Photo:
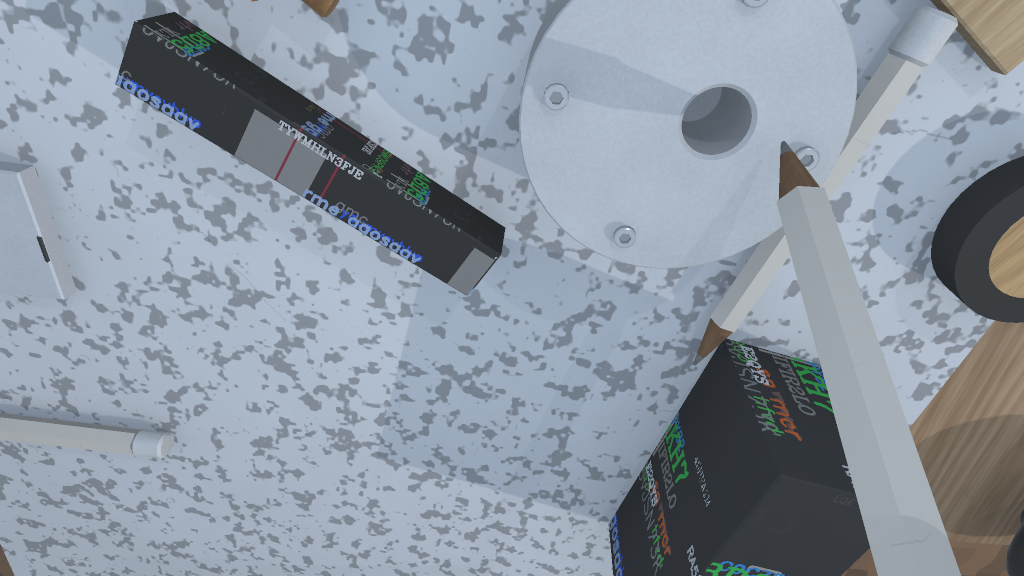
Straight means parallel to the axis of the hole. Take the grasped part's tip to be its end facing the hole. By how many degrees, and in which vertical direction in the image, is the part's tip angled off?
20° up
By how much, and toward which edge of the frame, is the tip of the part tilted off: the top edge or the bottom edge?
20° toward the top edge
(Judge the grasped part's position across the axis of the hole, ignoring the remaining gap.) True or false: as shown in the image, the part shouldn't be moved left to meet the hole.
False
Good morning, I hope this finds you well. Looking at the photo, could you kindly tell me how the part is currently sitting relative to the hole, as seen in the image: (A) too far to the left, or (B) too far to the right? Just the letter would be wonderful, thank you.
B
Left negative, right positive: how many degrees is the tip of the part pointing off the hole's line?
2°
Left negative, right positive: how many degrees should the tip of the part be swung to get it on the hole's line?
-2°
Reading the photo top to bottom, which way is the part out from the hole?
Toward the bottom
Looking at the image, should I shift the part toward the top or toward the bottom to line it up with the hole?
Shift it toward the top of the image.
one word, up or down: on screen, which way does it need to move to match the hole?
up
